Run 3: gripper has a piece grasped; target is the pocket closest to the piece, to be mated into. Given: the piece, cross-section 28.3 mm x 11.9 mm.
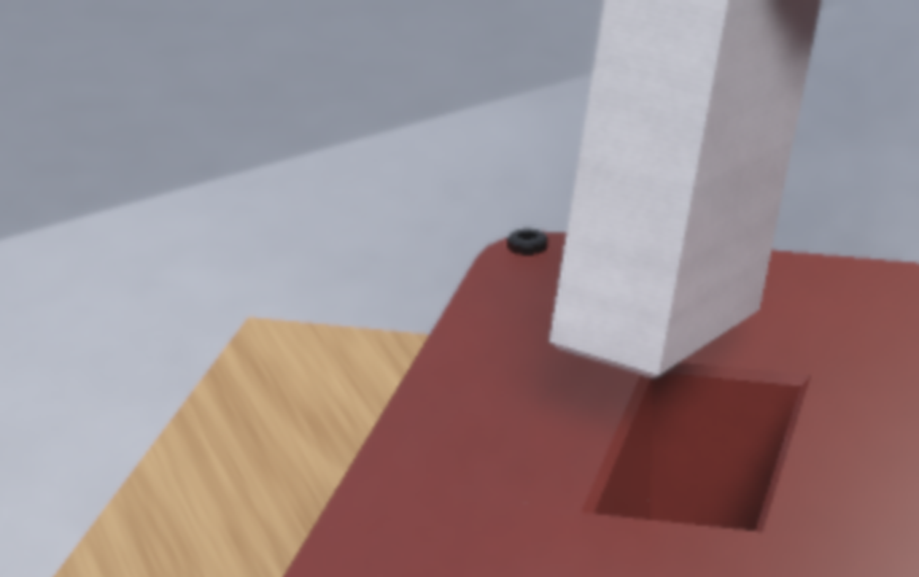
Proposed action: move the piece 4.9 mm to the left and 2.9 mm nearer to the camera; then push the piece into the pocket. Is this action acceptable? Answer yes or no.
No. That move goes the wrong way. Swing the piece's top 9 degrees to the left and 8 degrees nearer to the camera, pivoting on its tip. Turn it 13 degrees anticlockwise, as seen from its top. Shift the piece 4.9 mm to the right and 2.9 mm nearer to the camera. Then guide it straight in.

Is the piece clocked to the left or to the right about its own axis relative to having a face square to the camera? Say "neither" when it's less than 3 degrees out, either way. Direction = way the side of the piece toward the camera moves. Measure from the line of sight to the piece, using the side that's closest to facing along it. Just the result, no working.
left

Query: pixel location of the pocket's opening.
(701, 440)

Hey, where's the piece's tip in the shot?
(657, 331)

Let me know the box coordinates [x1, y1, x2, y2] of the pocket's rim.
[591, 363, 801, 526]

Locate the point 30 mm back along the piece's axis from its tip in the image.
(710, 39)

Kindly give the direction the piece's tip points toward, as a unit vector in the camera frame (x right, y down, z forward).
[-0.15, 0.86, 0.49]

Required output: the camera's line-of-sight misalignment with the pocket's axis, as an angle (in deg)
62 degrees

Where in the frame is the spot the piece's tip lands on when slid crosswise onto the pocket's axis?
(704, 345)

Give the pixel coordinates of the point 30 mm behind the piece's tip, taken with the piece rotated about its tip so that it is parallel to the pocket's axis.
(663, 46)
